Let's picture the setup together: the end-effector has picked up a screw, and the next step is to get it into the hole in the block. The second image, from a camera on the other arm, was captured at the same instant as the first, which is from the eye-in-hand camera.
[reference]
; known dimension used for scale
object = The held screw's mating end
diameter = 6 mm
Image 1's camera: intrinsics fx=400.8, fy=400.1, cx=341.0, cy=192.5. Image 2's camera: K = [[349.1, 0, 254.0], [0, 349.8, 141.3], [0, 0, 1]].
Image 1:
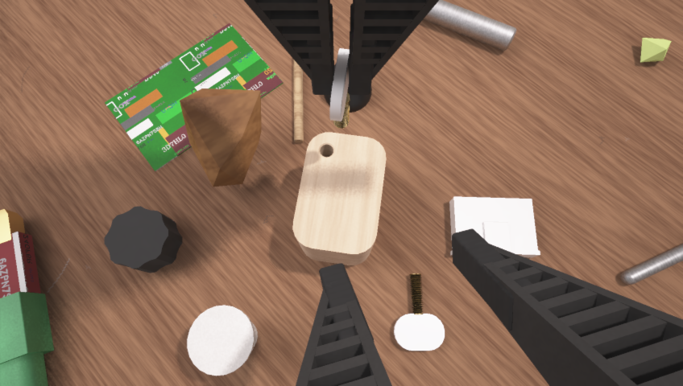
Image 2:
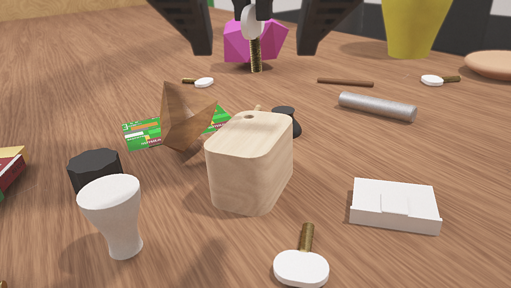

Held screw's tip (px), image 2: (256, 71)
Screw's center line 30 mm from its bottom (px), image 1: (340, 79)
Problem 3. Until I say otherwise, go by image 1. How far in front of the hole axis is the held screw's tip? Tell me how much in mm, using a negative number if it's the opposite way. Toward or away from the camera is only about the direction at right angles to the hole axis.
0.6
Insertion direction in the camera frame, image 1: [0.00, 0.30, 0.95]
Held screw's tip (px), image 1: (341, 121)
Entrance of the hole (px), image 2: (248, 116)
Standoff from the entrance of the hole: 27.7 mm
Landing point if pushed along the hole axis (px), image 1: (341, 150)
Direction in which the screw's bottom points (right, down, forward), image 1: [0.00, 0.26, 0.96]
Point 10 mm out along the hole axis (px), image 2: (247, 100)
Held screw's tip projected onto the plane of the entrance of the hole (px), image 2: (259, 117)
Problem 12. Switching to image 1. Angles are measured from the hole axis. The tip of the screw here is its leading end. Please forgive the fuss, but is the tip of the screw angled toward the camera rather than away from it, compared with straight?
No
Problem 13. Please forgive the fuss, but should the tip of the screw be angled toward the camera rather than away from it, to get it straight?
Yes
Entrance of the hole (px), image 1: (326, 150)
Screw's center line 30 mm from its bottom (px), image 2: (252, 14)
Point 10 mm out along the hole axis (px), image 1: (325, 140)
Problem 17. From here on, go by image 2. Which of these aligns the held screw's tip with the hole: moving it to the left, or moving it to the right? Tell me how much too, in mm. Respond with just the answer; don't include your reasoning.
Left, 6.2 mm
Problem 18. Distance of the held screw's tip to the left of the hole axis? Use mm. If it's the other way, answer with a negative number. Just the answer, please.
-6.2
